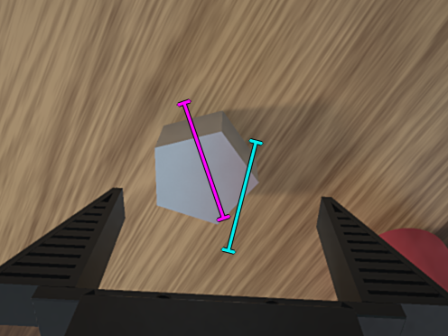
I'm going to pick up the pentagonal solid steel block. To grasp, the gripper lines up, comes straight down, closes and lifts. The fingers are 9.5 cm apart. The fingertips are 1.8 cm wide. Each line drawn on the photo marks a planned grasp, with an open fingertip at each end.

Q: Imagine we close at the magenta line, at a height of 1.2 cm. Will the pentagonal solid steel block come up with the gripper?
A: Yes
